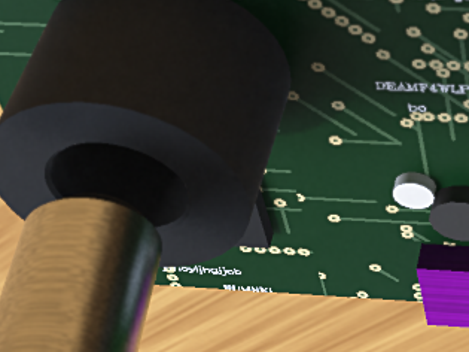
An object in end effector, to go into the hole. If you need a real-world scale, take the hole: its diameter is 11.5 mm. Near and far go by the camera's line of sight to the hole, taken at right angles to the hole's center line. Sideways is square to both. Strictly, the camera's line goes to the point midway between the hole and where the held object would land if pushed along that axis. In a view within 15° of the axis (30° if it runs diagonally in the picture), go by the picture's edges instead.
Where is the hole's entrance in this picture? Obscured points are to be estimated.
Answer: (118, 189)

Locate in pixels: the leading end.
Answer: (98, 221)

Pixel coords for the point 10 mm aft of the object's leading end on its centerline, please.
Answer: (65, 338)

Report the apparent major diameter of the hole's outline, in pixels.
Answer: 143

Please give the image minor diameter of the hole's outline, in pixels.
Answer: 79

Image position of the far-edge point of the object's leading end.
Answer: (88, 246)

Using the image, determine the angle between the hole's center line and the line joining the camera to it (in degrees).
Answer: 58

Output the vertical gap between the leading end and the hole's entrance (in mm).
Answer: 3.8

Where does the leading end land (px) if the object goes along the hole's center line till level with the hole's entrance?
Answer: (114, 180)

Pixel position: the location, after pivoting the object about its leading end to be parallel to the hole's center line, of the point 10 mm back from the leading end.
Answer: (50, 337)

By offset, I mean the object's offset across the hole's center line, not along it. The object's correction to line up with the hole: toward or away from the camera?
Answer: Away

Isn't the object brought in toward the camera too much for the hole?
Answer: Yes

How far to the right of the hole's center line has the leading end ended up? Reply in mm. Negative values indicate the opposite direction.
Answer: -0.5

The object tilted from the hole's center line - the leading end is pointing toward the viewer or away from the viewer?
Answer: away

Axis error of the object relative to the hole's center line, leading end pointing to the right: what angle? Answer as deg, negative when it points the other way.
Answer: -6

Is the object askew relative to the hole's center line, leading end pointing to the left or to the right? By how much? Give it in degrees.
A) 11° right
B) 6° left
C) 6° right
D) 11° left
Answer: B
